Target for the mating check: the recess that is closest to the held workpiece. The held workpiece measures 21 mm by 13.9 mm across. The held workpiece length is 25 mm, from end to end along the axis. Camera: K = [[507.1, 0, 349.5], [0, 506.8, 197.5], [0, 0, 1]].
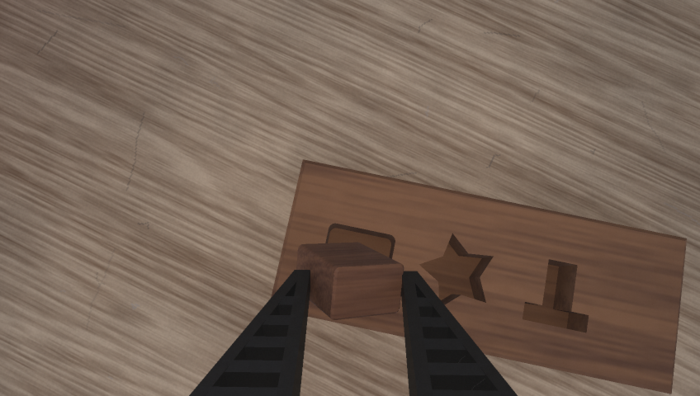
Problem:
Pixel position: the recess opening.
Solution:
(358, 251)
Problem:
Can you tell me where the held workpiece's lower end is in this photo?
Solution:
(328, 265)
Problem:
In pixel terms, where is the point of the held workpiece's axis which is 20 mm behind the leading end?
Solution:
(360, 286)
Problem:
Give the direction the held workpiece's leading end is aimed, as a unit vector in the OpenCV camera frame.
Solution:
[-0.47, -0.17, 0.87]
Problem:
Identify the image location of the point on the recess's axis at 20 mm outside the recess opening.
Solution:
(360, 247)
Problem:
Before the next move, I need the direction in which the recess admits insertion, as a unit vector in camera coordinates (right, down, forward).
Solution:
[-0.01, 0.16, 0.99]
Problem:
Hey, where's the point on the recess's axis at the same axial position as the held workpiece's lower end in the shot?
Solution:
(359, 249)
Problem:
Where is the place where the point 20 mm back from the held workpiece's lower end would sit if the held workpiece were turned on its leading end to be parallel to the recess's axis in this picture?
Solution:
(325, 262)
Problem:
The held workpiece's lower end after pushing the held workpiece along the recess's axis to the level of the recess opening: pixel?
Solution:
(329, 266)
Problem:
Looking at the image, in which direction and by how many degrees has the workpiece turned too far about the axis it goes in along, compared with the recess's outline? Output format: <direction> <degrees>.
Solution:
counterclockwise 11
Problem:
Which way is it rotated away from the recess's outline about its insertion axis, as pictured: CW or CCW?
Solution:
CCW
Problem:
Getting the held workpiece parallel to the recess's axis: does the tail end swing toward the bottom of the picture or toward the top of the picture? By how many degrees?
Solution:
Up, 18 degrees
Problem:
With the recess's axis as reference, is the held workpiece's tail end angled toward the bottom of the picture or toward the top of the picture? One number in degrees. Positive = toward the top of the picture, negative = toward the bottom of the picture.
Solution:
-18
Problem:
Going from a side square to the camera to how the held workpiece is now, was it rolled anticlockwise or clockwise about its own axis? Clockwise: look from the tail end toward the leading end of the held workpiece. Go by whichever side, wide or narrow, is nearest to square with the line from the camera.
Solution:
Anticlockwise
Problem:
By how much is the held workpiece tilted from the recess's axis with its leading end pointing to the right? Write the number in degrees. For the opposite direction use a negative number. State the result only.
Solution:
-28
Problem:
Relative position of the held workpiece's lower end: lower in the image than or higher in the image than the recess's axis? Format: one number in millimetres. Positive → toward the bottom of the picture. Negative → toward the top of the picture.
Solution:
5
